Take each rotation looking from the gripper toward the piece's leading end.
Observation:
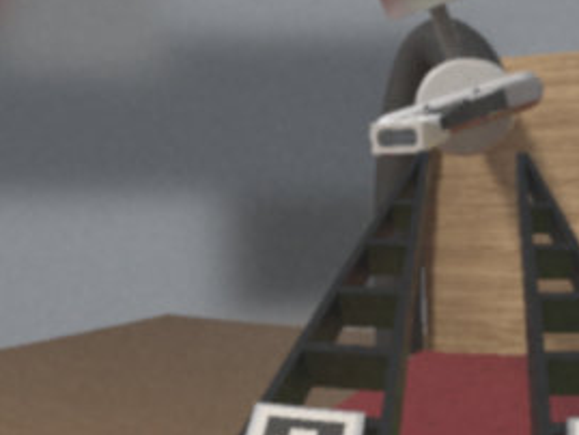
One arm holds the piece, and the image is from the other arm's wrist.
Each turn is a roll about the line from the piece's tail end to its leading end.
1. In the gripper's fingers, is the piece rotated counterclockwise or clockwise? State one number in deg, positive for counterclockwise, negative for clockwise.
15
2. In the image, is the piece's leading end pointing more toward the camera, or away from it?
Toward
